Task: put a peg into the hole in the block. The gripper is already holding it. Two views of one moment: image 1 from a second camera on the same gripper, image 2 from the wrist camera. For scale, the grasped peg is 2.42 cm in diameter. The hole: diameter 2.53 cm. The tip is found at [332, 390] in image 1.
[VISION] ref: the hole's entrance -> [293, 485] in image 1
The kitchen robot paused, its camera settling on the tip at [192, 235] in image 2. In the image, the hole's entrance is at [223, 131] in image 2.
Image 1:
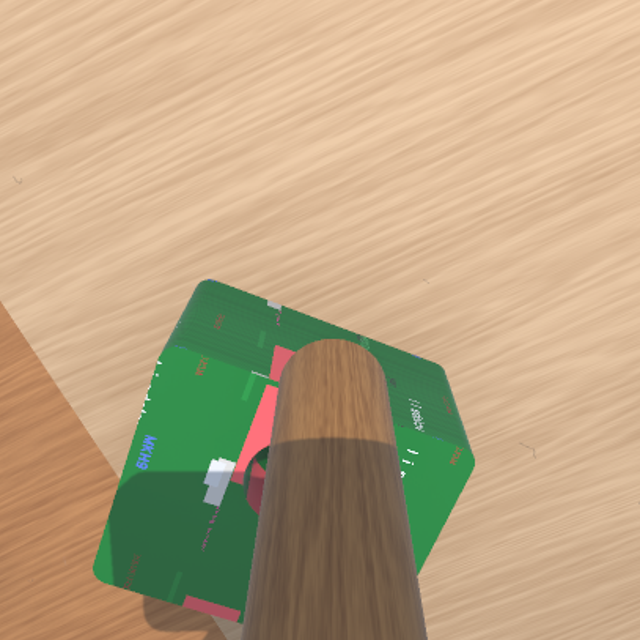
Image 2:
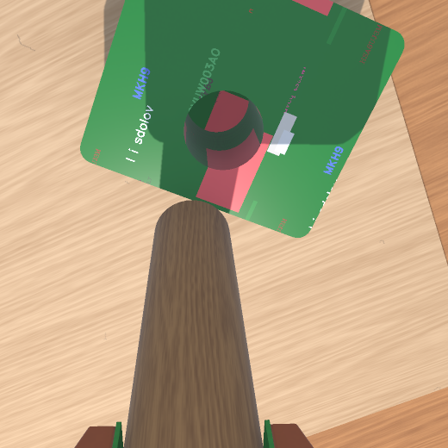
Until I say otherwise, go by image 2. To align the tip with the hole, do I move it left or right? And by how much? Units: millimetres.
12.8 mm right

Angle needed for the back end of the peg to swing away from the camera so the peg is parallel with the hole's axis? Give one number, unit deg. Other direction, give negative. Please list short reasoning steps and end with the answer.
If it were straight, the peg would be seen about 24° from end-on
It's seen about 24° from end-on
Its back end leans 24 - 24 = 0°
Final answer: 0

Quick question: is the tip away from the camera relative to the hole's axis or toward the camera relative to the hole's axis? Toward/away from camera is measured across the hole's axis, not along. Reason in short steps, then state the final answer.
Image 2: tip at [192, 235], hole at [223, 131]
Image 1: tip at [332, 390], hole at [293, 485]
Let g be the gap along the axis, d the offset away from image 2's camera, and s the offset to the right in image 2
s ≈ -12.8 mm
In image 2 it looks 29.6 mm out along the axis: 0.24 g + 0.96 d + 0.14 s = 29.6
In image 1 it looks -21.7 mm out along the axis: 0.5 g - 0.85 d + 0.16 s = -21.7
Solving: g = 11.4 mm, d = 29.8 mm
Final answer: away
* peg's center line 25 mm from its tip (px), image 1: [333, 440]
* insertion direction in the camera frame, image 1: [-0.03, -0.44, 0.90]
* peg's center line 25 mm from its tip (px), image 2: [192, 271]
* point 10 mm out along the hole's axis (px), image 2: [225, 139]
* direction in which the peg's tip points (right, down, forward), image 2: [-0.03, -0.44, 0.90]
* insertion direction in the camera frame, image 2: [-0.03, -0.44, 0.90]
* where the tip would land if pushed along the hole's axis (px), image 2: [192, 221]
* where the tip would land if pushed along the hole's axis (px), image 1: [332, 370]
